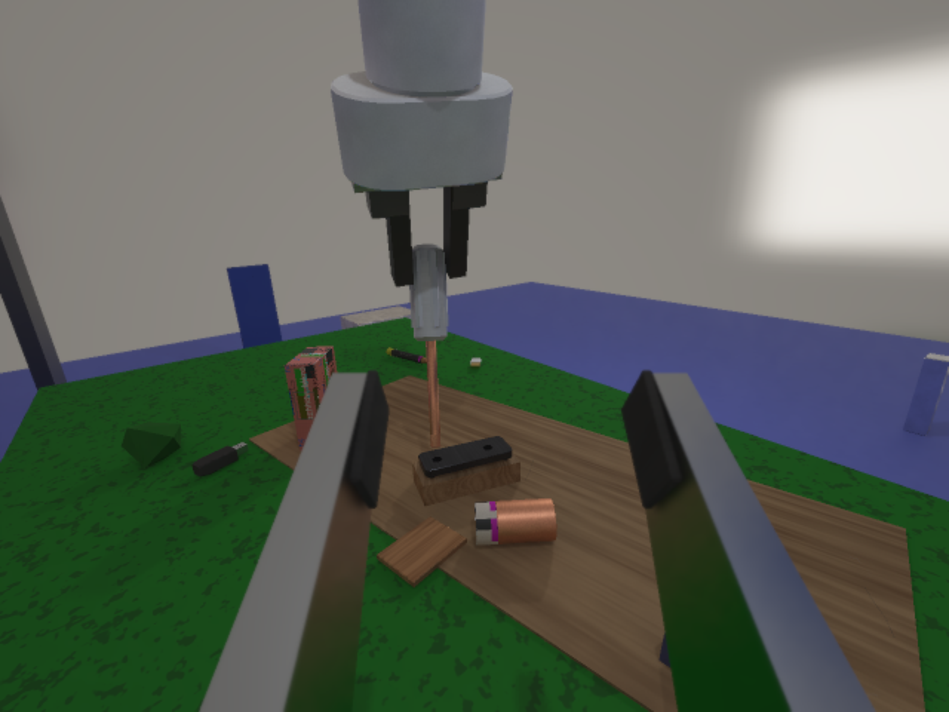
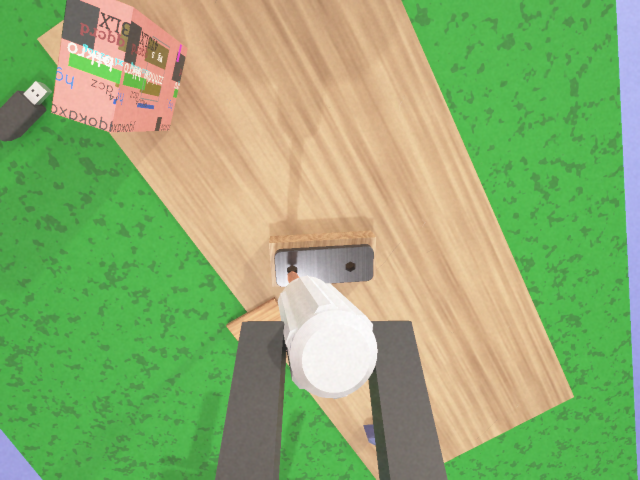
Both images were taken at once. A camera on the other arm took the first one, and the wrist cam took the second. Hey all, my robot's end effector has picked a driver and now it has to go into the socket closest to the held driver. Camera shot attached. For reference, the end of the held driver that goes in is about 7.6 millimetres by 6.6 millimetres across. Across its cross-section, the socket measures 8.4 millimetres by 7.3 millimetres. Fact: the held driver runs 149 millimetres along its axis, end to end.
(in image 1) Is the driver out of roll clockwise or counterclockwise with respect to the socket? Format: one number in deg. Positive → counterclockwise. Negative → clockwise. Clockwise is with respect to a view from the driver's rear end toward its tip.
-2
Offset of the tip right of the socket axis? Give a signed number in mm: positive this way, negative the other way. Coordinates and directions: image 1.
-0.1
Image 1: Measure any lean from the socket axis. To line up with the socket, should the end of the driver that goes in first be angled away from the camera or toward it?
away
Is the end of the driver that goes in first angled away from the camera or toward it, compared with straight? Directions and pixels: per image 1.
toward
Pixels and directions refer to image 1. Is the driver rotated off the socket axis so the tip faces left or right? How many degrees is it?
Left, 1 degree
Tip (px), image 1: (435, 446)
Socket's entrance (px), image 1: (437, 459)
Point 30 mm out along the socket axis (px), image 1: (434, 423)
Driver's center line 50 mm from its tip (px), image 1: (432, 380)
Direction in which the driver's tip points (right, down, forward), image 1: [0.04, 1.00, 0.05]
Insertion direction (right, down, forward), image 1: [0.04, 0.95, 0.32]
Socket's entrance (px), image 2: (292, 270)
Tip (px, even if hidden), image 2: (292, 276)
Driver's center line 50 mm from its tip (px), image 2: (299, 290)
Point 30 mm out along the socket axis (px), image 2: (292, 288)
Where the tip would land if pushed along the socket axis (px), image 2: (292, 270)
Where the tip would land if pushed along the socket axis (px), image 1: (436, 459)
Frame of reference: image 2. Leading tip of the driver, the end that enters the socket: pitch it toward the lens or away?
Toward the lens
